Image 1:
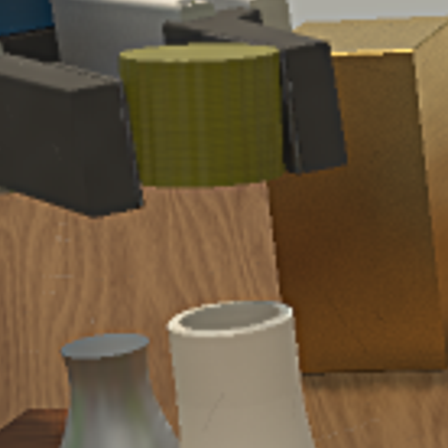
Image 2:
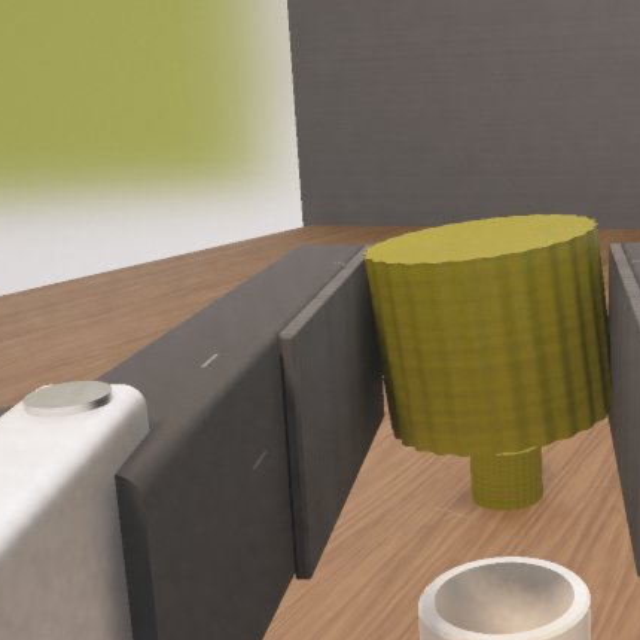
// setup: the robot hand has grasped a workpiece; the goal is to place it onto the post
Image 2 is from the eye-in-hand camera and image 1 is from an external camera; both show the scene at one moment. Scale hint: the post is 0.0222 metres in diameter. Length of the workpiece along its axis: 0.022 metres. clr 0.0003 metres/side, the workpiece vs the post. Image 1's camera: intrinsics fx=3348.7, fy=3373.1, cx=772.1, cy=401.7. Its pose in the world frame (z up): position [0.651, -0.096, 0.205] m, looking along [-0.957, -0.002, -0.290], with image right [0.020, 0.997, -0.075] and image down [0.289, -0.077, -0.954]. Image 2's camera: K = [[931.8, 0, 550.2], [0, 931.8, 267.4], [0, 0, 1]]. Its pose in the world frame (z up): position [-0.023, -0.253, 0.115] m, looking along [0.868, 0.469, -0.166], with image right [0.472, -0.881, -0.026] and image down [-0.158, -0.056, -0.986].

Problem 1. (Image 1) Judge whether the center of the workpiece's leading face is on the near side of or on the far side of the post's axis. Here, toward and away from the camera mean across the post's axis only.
Far side
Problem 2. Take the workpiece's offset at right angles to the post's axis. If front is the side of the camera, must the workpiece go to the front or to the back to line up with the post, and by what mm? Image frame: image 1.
To the front, 1 mm.
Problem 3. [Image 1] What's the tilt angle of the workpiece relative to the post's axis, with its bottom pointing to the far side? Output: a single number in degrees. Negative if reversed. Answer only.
-4
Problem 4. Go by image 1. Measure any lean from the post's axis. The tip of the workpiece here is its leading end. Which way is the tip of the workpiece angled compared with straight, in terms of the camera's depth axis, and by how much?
Toward the camera, 4°
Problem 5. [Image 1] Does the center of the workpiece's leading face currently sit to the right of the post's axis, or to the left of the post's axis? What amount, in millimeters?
1 mm left
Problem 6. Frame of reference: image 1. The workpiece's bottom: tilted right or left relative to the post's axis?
Left
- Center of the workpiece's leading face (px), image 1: (204, 176)
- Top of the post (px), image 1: (229, 316)
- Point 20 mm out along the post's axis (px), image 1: (216, 206)
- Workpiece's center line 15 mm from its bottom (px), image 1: (200, 91)
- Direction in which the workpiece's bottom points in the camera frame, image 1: [0.01, 0.98, 0.21]
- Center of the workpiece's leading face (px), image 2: (504, 409)
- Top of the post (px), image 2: (504, 595)
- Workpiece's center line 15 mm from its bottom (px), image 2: (488, 291)
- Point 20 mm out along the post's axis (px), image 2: (499, 447)
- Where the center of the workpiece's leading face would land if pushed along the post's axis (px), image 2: (511, 601)
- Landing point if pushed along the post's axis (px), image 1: (222, 315)
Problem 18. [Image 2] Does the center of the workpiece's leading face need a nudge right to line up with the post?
No
